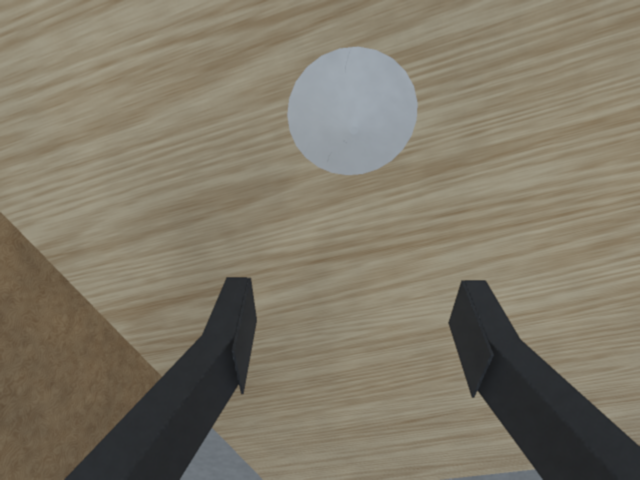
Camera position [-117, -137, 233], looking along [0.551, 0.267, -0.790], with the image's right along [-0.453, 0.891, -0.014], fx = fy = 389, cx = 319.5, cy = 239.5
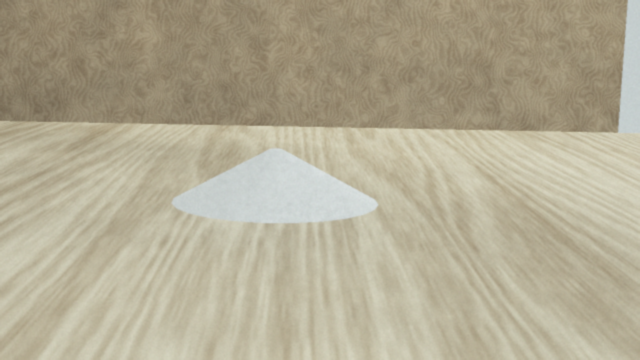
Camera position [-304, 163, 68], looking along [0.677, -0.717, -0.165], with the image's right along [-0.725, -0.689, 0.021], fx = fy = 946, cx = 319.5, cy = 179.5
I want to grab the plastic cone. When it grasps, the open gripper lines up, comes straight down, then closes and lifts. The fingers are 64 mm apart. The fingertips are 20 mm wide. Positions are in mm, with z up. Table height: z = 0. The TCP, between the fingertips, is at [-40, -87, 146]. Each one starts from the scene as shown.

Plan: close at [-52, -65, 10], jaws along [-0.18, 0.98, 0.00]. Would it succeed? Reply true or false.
false

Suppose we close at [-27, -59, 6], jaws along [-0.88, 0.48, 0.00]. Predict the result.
It slips out as the fingers close.

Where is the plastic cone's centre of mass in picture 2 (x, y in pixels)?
[275, 187]

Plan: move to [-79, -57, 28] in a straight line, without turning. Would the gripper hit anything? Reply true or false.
false
